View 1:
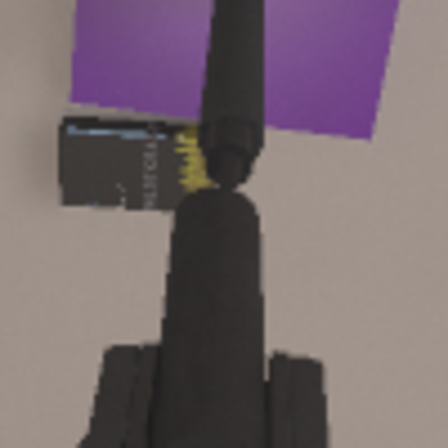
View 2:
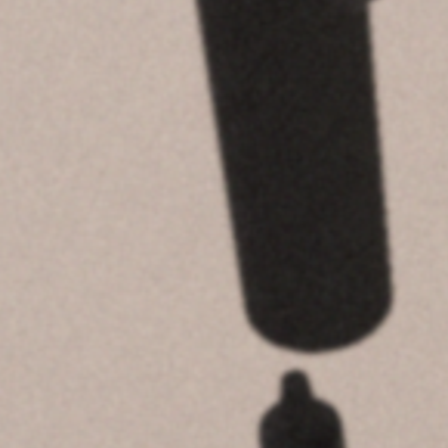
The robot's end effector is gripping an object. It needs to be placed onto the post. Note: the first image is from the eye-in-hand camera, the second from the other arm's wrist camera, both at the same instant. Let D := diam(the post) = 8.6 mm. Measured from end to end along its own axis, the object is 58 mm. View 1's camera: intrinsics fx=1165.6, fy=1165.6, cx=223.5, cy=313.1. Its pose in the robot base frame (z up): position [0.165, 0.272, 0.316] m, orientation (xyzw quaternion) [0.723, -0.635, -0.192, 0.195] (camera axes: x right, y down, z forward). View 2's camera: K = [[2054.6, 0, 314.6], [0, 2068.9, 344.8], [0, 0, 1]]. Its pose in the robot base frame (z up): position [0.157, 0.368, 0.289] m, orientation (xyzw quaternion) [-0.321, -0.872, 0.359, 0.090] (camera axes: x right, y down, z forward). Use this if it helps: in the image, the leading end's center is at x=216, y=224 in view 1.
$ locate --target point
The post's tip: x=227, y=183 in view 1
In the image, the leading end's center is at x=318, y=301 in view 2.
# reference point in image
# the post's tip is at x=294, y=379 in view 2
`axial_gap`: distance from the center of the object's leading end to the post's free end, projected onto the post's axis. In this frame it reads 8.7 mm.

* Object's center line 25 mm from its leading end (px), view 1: x=213, y=315
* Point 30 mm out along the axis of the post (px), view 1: x=221, y=283
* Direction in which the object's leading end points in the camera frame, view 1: [0.01, -0.53, 0.85]
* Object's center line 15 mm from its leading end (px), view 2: x=302, y=167
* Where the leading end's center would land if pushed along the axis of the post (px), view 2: x=326, y=371
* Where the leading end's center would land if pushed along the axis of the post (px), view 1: x=218, y=198
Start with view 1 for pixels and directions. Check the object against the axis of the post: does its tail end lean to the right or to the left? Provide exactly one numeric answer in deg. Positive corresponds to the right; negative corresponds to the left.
+1.1
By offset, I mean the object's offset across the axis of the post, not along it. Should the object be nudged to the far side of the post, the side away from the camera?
No
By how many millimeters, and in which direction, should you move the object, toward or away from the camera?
2.6 mm toward the camera
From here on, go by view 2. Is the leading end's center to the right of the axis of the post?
Yes
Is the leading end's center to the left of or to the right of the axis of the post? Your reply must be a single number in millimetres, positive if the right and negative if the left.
+2.8
